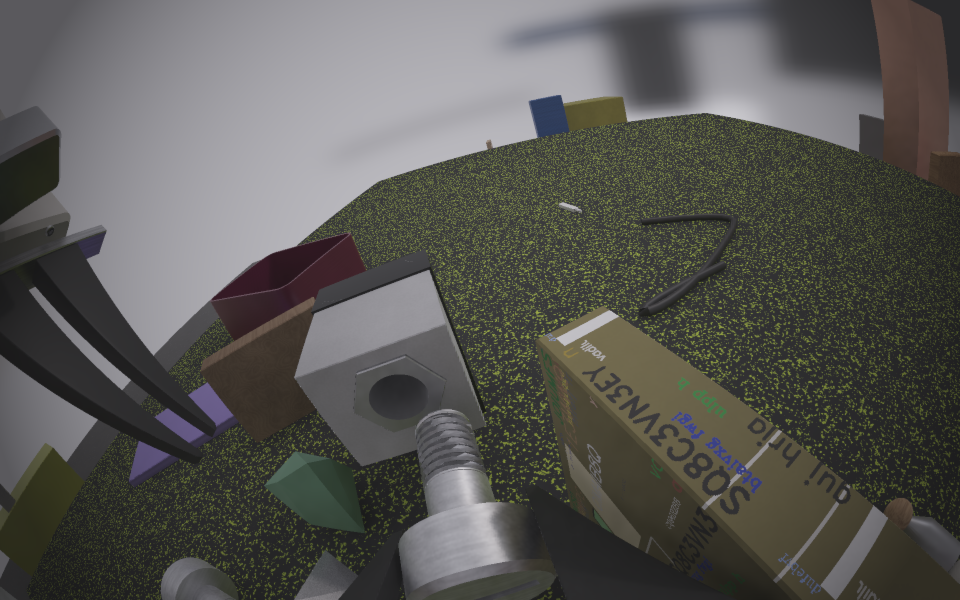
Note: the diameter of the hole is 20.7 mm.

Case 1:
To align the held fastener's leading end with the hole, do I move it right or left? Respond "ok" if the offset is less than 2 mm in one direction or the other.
left
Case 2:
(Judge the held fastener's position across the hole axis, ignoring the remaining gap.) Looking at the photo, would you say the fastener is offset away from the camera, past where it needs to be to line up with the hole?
Yes
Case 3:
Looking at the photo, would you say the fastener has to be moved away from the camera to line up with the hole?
No
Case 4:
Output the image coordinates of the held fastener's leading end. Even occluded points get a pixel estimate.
[442, 428]
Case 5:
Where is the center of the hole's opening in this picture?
[398, 398]
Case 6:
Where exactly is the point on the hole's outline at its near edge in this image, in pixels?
[394, 374]
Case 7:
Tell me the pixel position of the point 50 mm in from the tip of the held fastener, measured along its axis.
[475, 559]
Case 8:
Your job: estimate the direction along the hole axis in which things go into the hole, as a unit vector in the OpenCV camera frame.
[-0.24, -0.43, 0.87]
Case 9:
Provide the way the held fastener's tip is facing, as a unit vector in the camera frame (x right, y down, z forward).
[-0.24, -0.43, 0.87]
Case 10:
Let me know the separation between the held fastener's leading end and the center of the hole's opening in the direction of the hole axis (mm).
7.0 mm
